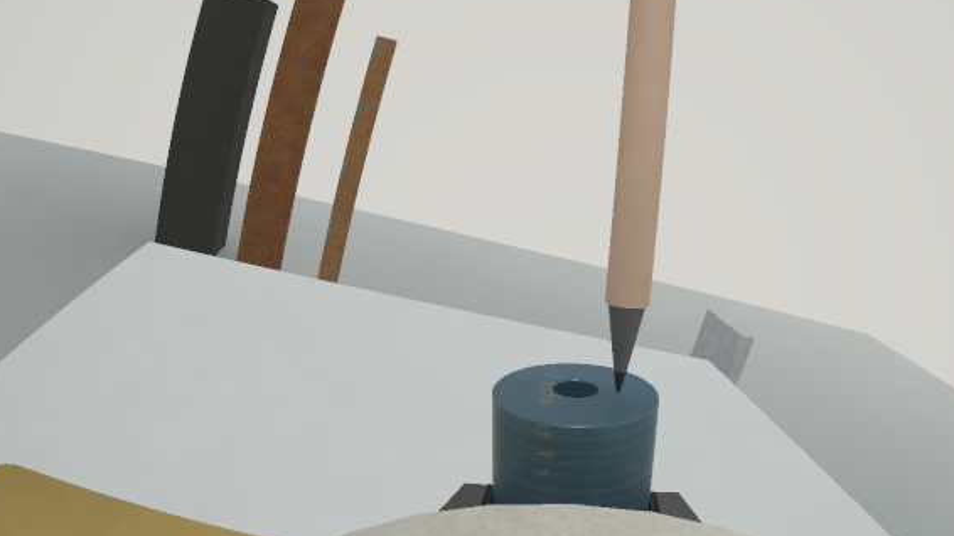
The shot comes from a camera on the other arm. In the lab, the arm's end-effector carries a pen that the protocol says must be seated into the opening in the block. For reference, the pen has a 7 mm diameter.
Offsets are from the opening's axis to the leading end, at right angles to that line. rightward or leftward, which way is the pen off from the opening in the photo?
rightward
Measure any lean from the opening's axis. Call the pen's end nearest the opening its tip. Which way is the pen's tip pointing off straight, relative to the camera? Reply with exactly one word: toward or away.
toward
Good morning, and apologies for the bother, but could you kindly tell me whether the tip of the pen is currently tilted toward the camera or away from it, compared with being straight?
Toward
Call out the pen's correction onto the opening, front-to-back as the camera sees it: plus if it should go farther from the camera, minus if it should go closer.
+2 mm
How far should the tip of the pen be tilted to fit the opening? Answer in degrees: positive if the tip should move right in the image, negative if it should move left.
+2.2°
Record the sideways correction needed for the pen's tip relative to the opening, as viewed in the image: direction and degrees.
Right, 2.2°
